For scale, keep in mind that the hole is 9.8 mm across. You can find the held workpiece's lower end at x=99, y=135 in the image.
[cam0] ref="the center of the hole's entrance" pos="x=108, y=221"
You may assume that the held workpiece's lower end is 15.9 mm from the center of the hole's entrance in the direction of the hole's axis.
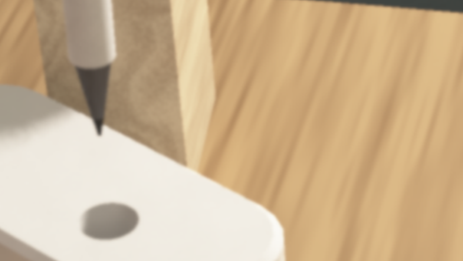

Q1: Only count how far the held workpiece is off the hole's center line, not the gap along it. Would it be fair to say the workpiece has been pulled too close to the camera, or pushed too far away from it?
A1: pushed
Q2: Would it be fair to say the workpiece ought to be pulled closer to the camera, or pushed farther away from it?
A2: pulled
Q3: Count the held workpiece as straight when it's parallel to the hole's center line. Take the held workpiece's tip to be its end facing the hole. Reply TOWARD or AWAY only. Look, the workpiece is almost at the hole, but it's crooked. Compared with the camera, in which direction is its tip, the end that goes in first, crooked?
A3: TOWARD
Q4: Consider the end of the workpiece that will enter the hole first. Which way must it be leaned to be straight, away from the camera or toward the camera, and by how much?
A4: Away from the camera, 2°
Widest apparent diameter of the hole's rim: 62 px
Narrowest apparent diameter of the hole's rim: 37 px
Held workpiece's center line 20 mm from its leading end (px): x=89, y=24
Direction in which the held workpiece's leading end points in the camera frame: [-0.01, 0.79, 0.61]
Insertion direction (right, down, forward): [0.01, 0.76, 0.65]
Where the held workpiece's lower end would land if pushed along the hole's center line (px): x=110, y=214
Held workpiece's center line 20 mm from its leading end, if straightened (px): x=85, y=27
